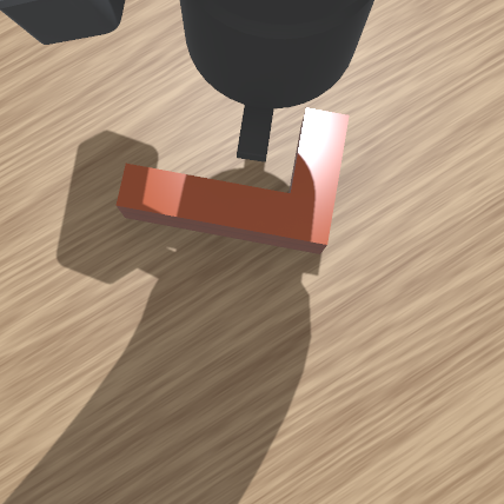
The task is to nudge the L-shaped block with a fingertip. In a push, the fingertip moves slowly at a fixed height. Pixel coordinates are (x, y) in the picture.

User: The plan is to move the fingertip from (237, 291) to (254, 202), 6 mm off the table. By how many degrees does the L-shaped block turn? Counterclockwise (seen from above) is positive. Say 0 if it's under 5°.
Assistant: 0

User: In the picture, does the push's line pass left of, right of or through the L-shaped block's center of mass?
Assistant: Through it

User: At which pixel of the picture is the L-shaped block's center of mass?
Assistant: (253, 195)

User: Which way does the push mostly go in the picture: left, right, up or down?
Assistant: up
